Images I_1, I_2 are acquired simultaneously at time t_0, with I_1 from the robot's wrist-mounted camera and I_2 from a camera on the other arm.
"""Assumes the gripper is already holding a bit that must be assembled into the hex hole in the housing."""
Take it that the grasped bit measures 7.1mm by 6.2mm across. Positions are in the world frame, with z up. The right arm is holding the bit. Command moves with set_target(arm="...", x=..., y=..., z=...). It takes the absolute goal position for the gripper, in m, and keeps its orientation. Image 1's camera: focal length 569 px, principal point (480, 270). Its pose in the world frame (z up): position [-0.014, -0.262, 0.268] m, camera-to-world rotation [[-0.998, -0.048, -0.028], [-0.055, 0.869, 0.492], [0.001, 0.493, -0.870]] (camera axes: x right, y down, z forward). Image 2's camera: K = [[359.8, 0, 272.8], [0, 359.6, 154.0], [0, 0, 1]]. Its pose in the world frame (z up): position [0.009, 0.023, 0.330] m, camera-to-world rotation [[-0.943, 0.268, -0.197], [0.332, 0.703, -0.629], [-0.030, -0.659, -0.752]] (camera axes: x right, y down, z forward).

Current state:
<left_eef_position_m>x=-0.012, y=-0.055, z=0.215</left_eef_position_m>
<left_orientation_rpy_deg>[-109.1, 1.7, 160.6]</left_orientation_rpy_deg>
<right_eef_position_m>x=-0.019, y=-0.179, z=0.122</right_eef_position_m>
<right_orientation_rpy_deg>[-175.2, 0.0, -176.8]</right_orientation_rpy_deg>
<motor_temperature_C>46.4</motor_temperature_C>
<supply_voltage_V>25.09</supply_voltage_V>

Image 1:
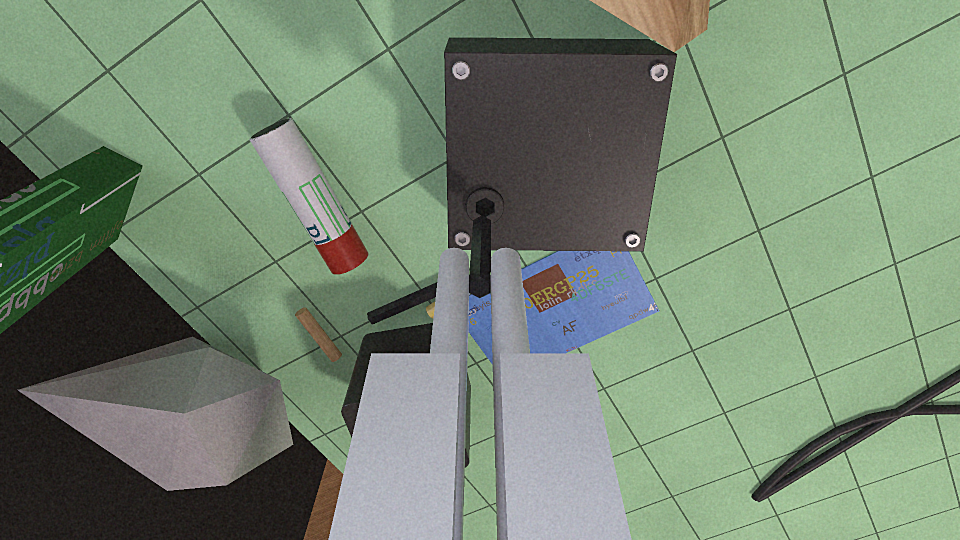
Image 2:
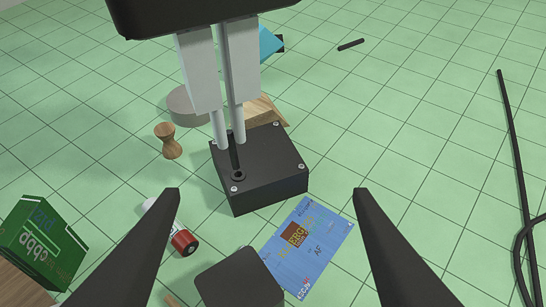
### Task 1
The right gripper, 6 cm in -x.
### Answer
set_target(arm="right", x=-0.079, y=-0.179, z=0.122)
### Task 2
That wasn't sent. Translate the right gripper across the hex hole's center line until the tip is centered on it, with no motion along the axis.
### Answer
set_target(arm="right", x=-0.020, y=-0.180, z=0.122)
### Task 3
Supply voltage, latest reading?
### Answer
25.09 V
